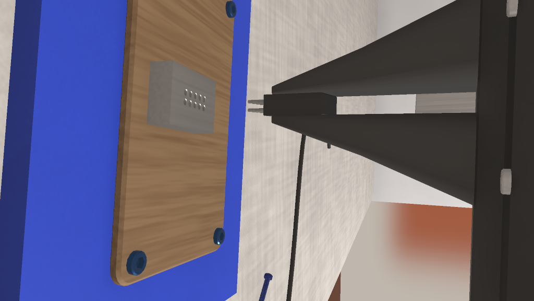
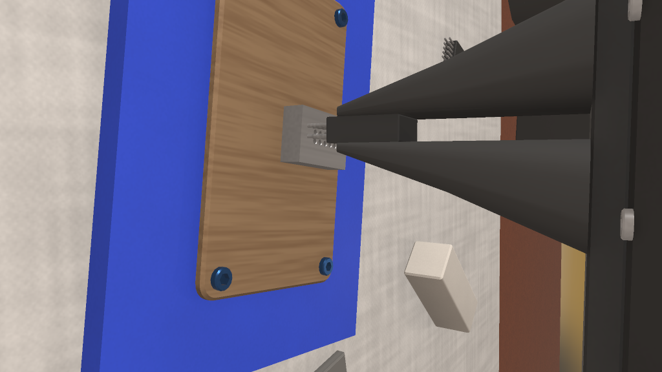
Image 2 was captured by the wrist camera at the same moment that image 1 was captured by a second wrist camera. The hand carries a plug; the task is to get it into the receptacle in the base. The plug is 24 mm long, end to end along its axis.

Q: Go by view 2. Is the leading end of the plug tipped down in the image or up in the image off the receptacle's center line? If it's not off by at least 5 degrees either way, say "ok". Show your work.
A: Leading end at (318, 132)
20 mm back along its center line: (393, 130)
If it were straight, that would be at (389, 129)
The difference has a component of 1.3 px down in the image
At about 4.36 px/mm, that's 1.3 / 4.36 = 0.3 mm
Its rear end leans asin(0.3 / 20) = 1° that way, so its leading end points up in the image
So: ok
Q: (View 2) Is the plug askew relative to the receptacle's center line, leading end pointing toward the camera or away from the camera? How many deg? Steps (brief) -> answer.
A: If it were straight, the plug would be seen about 54° from end-on
It's seen about 62° from end-on
Its rear end leans 62 - 54 = 8° away from the camera, so its leading end points toward the camera
So: 8 degrees toward
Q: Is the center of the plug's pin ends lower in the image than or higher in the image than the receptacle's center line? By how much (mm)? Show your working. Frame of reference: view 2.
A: Leading end at (318, 132), receptacle at (325, 139)
Gap along the axis ≈ 10.9 mm
Pushed straight in, it lands at (284, 133)
Its miss has a component of 7.2 px up in the image
Scale that way ≈ 3.58 px/mm
Offset = 7.2 / 3.58 = 2.0 mm
So: 2.0 mm higher
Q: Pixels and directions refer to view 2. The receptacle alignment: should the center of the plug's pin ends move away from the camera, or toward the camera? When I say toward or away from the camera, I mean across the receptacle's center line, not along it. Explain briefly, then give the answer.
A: View 2: leading end at (318, 132), receptacle at (325, 139)
View 1: leading end at (256, 107), receptacle at (195, 100)
Let g be the gap along the axis, d the offset away from view 2's camera, and s the offset downward in view 2
s ≈ -2.0 mm
In view 2 it looks -1.8 mm out along the axis: 0.82 g + 0.57 d = -1.8
In view 1 it looks 18.8 mm out along the axis: 0.87 g - 0.5 d + 0.01 s = 18.8
Solving: g = 10.8 mm, d = -18.8 mm
So: Away
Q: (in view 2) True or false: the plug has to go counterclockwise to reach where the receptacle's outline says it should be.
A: False.
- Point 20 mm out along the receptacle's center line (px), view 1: (263, 99)
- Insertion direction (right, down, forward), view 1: [-0.94, -0.03, 0.34]
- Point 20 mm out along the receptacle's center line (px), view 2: (385, 137)
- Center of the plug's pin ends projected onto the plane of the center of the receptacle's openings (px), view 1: (224, 107)
